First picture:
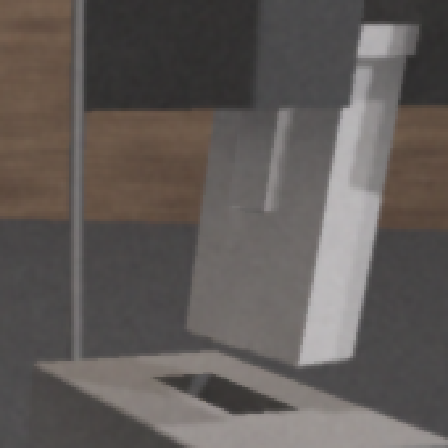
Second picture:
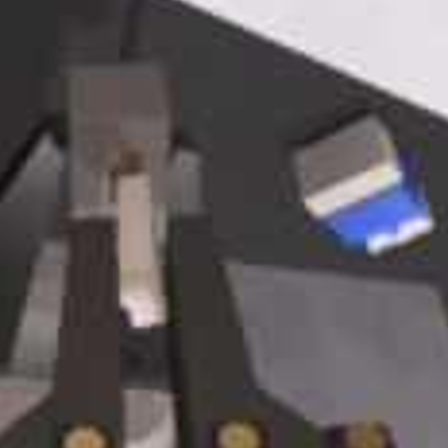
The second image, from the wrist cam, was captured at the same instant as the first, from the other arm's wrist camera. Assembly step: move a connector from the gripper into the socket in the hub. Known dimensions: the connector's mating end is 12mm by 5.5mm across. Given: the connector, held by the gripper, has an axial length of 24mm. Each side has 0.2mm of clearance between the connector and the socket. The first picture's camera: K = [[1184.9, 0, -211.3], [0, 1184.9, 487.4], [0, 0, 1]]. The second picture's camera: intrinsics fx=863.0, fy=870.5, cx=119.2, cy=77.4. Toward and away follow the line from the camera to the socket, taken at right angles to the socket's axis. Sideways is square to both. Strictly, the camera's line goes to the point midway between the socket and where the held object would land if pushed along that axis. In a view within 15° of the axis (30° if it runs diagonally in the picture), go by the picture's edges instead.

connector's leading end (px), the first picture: (264, 346)
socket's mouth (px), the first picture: (222, 392)
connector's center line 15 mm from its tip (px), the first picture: (295, 152)
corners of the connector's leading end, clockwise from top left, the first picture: (185, 333), (235, 326), (351, 361), (298, 369)
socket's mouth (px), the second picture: (125, 178)
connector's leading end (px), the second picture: (137, 199)
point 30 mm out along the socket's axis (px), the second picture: (131, 294)
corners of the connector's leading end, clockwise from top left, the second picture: (117, 177), (146, 172), (157, 219), (129, 224)
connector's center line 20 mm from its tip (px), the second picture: (143, 279)
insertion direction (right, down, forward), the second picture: [-0.03, -0.53, 0.85]
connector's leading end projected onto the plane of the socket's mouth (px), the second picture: (136, 185)
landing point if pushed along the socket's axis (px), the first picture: (258, 395)

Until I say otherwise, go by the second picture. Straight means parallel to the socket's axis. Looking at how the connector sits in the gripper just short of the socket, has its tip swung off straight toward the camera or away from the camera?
Its tip has swung 2° toward the camera.

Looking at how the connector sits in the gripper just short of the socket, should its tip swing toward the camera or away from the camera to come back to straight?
Its tip should swing 2° away from the camera.

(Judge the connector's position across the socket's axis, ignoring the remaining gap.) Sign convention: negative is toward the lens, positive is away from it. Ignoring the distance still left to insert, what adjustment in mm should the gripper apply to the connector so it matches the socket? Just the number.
-1.8

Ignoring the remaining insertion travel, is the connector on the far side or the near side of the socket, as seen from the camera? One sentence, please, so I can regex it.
It is on the far side.

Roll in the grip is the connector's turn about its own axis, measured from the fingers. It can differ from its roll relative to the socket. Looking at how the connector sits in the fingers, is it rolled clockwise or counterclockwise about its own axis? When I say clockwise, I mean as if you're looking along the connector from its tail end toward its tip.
counterclockwise

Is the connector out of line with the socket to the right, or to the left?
right

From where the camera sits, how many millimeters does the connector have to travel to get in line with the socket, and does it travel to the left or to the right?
2.2 mm, to the left

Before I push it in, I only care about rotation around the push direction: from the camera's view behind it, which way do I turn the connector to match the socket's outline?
Clockwise

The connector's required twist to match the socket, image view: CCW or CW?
CW

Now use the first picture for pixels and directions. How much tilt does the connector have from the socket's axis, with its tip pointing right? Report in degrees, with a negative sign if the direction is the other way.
-1
